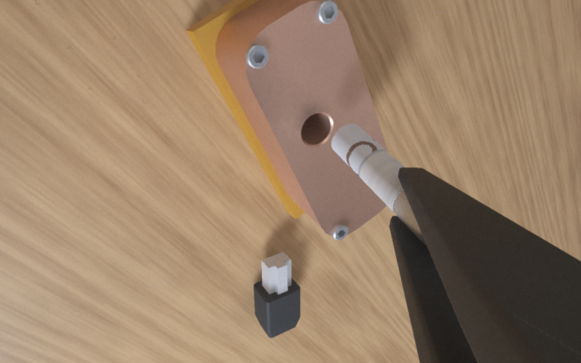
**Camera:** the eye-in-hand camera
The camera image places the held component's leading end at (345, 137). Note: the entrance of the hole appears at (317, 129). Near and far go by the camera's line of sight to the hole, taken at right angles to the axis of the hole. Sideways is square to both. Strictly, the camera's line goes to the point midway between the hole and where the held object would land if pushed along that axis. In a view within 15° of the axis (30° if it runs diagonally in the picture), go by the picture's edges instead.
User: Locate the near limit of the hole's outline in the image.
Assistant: (305, 122)
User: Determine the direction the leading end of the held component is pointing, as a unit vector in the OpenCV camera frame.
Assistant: [-0.41, -0.56, 0.73]
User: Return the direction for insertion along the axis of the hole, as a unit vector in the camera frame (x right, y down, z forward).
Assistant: [-0.41, -0.38, 0.83]
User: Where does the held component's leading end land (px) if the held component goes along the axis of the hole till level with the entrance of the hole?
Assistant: (328, 127)
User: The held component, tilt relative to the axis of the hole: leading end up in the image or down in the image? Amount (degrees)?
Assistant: Up, 10°
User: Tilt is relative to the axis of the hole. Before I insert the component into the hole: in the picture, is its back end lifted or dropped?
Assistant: Dropped
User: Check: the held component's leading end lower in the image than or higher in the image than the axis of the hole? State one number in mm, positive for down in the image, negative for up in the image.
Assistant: -3
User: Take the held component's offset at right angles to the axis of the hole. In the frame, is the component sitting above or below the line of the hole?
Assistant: Above
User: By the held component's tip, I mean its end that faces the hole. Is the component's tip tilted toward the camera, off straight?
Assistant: Yes.
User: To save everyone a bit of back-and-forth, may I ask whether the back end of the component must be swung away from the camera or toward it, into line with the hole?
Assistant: Toward
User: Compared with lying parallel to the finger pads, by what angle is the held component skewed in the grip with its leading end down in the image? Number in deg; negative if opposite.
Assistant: -12
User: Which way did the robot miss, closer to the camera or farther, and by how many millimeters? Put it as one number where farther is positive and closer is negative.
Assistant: +3 mm
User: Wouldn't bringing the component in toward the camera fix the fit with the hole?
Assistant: Yes
